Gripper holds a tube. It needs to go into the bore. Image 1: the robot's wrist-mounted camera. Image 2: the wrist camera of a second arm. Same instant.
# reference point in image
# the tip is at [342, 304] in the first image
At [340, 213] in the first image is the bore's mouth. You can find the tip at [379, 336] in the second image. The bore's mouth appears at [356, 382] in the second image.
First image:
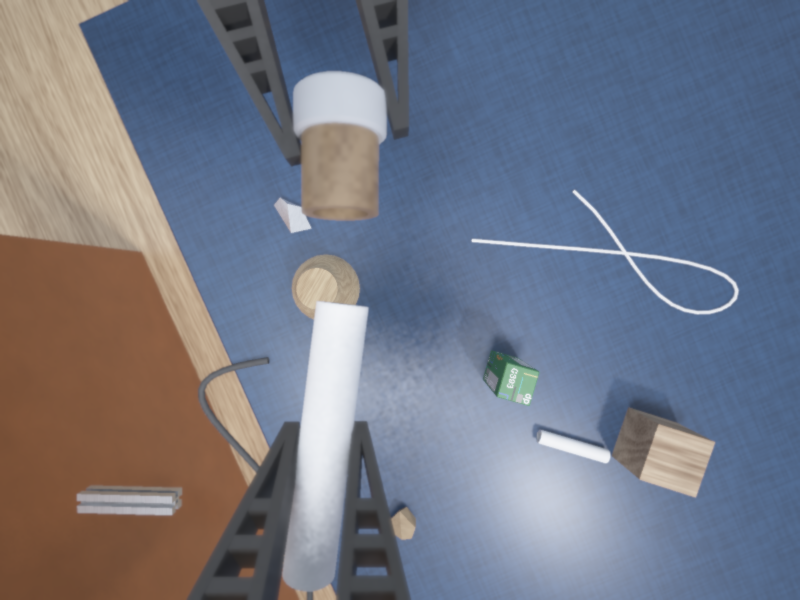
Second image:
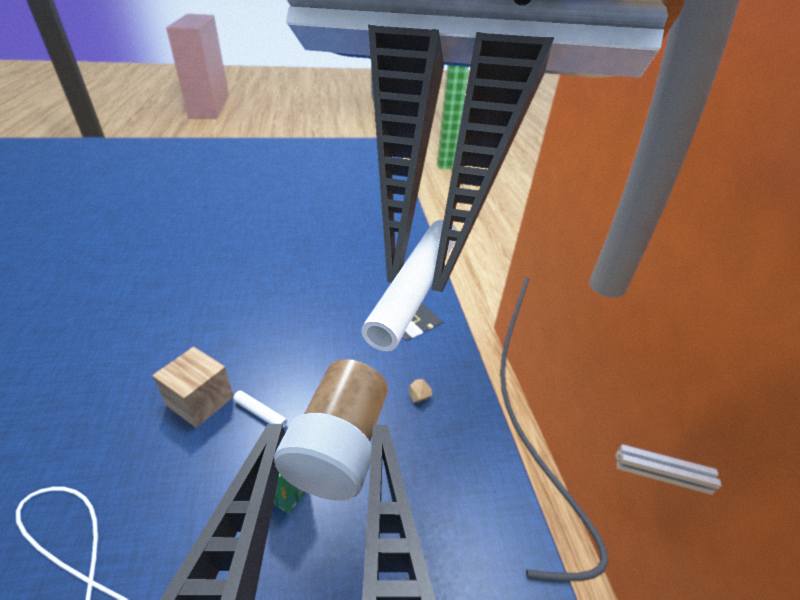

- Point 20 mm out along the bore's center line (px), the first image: [340, 313]
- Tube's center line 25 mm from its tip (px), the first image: [327, 424]
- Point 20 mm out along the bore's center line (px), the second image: [381, 324]
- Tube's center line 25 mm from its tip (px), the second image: [412, 282]
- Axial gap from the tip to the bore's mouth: 18 mm
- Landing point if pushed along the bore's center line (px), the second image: [356, 389]
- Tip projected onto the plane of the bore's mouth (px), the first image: [342, 216]
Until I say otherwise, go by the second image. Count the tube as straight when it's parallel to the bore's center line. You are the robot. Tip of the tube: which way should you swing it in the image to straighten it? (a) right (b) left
a
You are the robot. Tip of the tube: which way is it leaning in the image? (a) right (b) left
b
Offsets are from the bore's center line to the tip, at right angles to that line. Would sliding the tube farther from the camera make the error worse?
Yes
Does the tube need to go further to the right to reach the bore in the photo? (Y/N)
N
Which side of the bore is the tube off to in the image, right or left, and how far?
Right, 1 mm
